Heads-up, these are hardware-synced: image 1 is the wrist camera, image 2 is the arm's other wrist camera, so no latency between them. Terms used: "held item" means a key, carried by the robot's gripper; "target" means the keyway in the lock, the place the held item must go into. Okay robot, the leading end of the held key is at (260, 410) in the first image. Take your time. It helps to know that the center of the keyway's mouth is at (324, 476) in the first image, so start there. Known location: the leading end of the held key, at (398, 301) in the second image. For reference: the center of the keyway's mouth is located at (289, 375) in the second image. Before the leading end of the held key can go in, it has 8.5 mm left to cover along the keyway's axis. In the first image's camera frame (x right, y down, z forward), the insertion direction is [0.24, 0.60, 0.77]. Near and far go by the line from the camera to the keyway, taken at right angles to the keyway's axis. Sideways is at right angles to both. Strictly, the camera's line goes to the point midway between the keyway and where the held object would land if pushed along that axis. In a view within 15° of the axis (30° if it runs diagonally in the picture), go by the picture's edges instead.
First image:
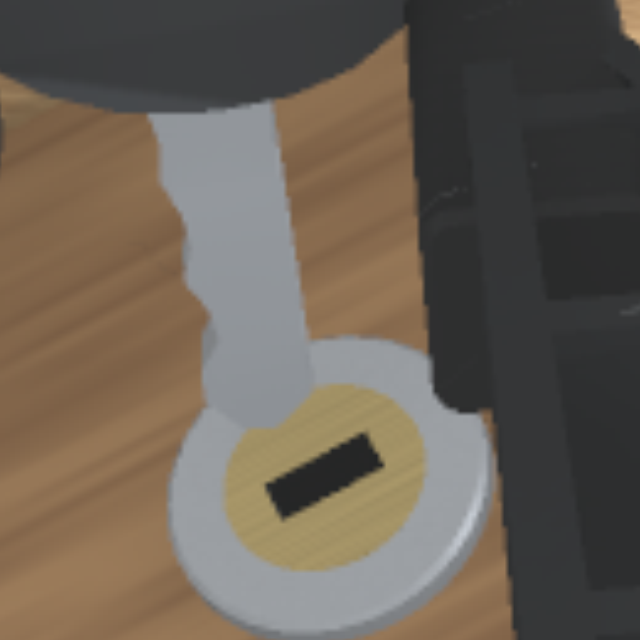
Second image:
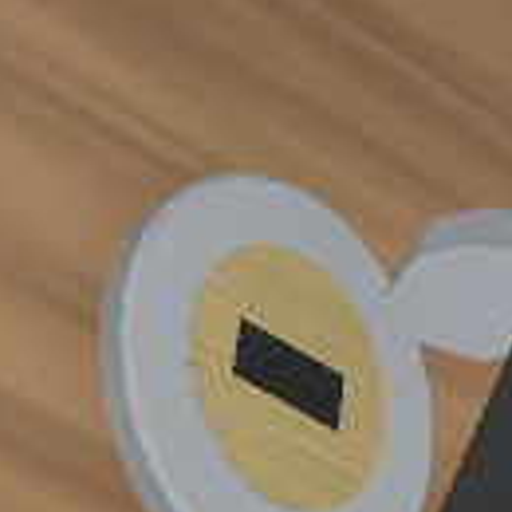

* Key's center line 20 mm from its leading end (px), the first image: (221, 184)
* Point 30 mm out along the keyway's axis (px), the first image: (166, 192)
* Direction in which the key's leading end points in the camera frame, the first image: [0.06, 0.68, 0.73]
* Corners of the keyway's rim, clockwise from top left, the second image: (240, 316), (344, 376), (338, 433), (231, 374)
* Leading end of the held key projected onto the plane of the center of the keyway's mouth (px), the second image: (269, 357)
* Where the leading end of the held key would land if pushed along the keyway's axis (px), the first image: (302, 483)
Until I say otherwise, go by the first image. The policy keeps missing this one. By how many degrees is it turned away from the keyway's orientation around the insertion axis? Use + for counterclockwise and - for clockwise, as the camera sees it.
-20°
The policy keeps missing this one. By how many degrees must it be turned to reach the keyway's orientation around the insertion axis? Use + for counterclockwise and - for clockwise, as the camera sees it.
20°
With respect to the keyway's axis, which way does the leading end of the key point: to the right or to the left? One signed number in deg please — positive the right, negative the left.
-11
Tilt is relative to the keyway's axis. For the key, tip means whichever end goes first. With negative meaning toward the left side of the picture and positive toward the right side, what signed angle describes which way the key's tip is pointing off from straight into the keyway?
-11°
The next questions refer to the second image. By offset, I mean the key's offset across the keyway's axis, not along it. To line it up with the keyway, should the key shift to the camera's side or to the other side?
the other side
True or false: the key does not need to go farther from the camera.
False
